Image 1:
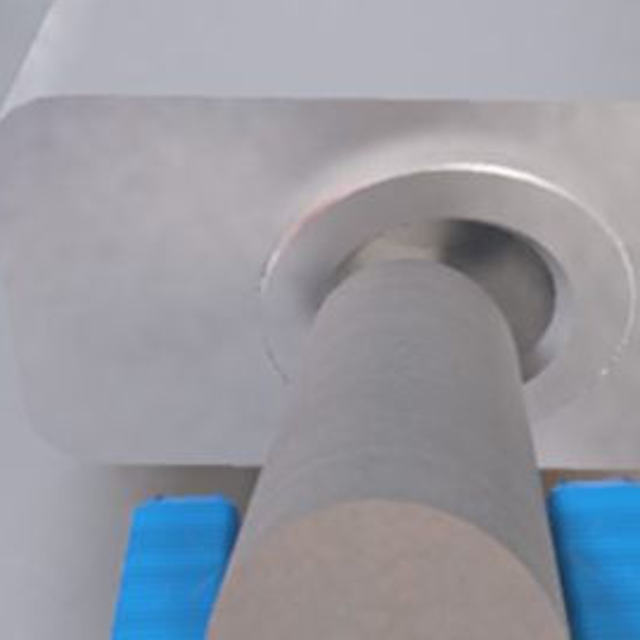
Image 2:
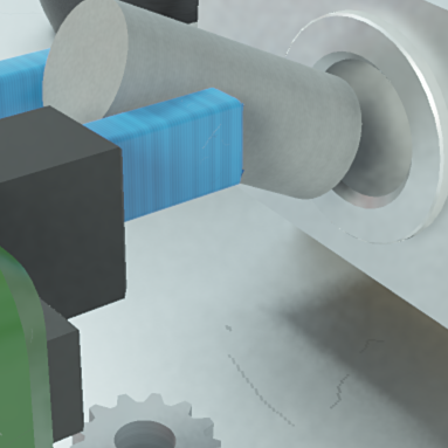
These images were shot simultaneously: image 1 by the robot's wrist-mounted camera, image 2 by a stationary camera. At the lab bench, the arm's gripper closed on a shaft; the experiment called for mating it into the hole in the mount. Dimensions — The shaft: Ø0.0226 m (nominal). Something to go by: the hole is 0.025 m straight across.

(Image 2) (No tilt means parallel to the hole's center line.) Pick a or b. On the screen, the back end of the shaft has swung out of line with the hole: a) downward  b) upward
b
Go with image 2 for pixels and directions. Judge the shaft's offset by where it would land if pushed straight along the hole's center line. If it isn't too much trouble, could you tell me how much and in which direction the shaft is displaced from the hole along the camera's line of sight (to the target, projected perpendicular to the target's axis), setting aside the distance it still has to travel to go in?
4 mm away from the camera
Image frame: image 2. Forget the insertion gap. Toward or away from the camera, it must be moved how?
Toward the camera
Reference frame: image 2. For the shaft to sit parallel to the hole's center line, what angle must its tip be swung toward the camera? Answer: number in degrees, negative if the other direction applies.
11
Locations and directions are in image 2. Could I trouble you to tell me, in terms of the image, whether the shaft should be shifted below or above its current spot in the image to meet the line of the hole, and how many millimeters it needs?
Below, 1 mm
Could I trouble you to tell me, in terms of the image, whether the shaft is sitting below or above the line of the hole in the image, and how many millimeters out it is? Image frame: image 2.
Above, 1 mm
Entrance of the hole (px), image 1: [446, 316]
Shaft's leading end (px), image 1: [410, 364]
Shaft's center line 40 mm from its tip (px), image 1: [393, 588]
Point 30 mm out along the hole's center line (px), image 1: [479, 581]
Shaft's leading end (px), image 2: [313, 136]
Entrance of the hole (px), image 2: [353, 130]
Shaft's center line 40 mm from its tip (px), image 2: [134, 81]
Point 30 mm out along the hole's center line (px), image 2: [217, 175]
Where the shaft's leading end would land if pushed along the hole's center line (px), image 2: [336, 129]
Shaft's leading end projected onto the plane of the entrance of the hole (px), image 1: [407, 326]
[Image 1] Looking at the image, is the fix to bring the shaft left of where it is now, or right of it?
The fix is to bring it right.
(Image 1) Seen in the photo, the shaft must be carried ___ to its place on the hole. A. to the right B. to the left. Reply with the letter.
A
